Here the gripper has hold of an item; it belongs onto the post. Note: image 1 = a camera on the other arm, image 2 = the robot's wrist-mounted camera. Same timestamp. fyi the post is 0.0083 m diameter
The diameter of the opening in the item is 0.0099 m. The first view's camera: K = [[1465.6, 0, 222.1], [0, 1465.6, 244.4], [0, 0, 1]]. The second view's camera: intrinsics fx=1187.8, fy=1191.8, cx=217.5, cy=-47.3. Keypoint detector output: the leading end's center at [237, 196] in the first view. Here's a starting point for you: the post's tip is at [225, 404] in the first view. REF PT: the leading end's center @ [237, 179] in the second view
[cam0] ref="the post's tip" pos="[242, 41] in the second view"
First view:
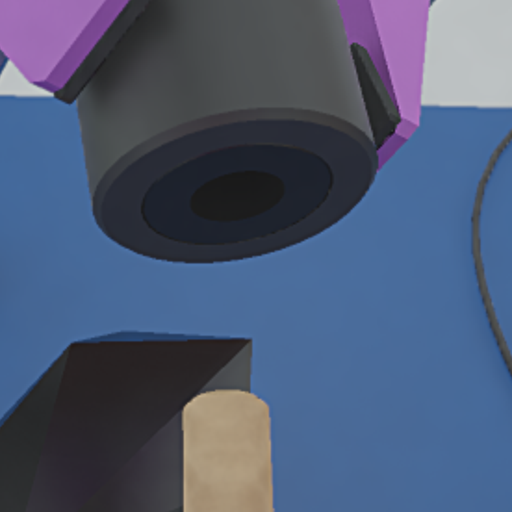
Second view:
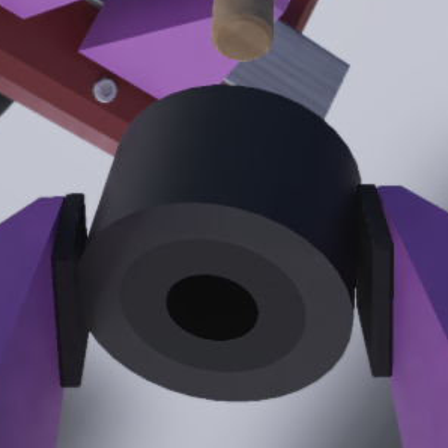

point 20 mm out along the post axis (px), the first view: [221, 223]
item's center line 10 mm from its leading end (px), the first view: [221, 115]
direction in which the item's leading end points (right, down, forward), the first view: [0.17, 0.87, -0.47]
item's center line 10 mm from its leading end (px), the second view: [225, 240]
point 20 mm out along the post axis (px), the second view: [239, 151]
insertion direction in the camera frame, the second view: [0.03, -0.60, 0.80]
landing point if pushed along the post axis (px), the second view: [240, 58]
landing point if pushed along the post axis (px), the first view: [243, 393]
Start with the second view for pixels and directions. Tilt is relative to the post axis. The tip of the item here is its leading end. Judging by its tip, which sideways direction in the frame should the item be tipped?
Left
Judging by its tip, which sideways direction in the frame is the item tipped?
Right
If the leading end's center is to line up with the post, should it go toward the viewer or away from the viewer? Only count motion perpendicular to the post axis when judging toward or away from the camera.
toward
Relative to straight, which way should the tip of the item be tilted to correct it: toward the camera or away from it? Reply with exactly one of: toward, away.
toward
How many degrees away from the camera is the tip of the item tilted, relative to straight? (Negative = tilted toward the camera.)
5°
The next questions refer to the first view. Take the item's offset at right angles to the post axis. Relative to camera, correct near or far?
Far
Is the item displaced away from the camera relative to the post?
No
